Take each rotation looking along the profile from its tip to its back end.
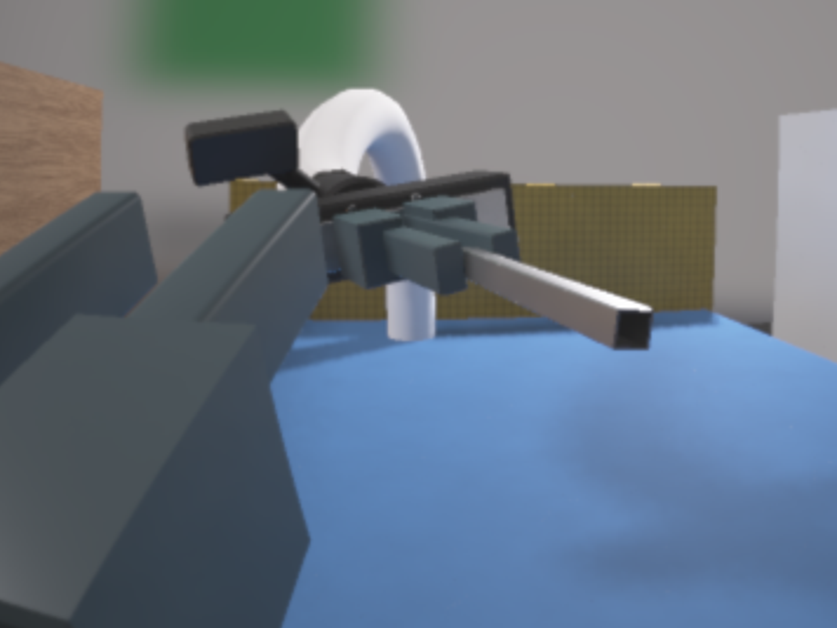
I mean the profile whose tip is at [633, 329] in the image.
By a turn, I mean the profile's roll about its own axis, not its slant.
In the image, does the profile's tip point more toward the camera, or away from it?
Toward

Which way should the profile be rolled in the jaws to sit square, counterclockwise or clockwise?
Counterclockwise
